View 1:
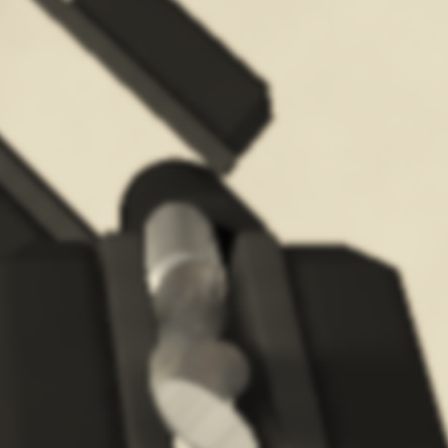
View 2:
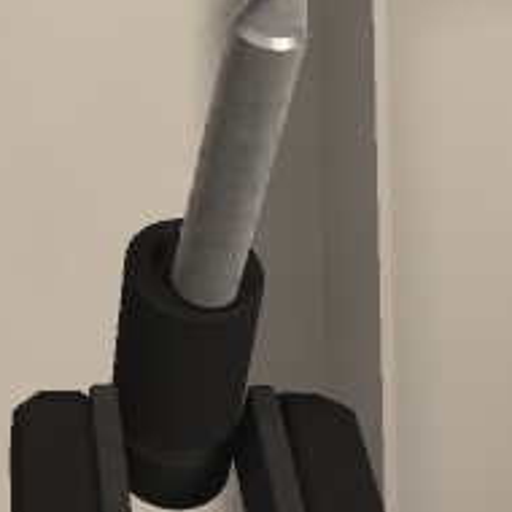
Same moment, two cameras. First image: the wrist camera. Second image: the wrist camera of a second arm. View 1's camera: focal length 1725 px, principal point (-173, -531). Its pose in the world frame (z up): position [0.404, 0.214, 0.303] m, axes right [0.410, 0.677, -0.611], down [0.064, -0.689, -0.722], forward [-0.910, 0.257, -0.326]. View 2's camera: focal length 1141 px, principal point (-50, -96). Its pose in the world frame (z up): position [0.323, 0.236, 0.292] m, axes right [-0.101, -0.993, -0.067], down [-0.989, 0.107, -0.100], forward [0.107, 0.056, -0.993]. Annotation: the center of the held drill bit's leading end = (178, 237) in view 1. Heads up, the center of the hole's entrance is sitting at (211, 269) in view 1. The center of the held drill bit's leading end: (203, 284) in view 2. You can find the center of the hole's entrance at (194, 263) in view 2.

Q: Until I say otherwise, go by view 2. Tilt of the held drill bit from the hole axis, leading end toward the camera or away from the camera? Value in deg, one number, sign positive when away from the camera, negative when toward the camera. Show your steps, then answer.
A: If it were straight, the held drill bit would be seen about 45° from end-on
It's seen about 42° from end-on
Its tail end leans 45 - 42 = 3° toward the camera, so its leading end points away from the camera
Final answer: +3
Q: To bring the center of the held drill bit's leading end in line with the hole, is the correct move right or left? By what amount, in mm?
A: Left, 0.9 mm
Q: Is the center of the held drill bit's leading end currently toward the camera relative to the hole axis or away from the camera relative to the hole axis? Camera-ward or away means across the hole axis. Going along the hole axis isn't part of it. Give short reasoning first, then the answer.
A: Leading end at (203, 284), hole at (194, 263)
Gap along the axis ≈ 1.4 mm
Pushed straight in, it lands at (201, 298)
Its miss has a component of 32.4 px toward the camera
Scale that way ≈ 9.74 px/mm
Offset = 32.4 / 9.74 = 3.3 mm
Final answer: Toward
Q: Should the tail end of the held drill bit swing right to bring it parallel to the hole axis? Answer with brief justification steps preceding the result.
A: Leading end at (203, 284)
20 mm back along its center line: (255, 77)
If it were straight, that would be at (236, 62)
The difference has a component of 20.8 px right
At about 16.05 px/mm, that's 20.8 / 16.05 = 1.3 mm
Its tail end leans asin(1.3 / 20) = 4° that way, so its leading end points left
Final answer: No
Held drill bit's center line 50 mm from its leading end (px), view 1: (202, 394)
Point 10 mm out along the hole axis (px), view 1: (230, 296)
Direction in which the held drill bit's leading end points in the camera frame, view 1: [0.17, 0.27, 0.95]
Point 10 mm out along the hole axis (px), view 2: (208, 162)
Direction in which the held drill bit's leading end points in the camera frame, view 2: [-0.05, 0.84, 0.53]
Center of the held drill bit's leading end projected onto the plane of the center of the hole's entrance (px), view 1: (176, 234)
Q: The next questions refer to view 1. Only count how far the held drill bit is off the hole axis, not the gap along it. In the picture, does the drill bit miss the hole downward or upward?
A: It misses upward in the picture.
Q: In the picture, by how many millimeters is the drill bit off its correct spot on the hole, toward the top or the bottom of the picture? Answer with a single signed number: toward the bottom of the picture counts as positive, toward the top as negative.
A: -2.4 mm
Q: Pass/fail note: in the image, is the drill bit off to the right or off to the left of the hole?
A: Off to the left
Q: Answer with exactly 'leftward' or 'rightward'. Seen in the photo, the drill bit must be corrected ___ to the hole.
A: rightward
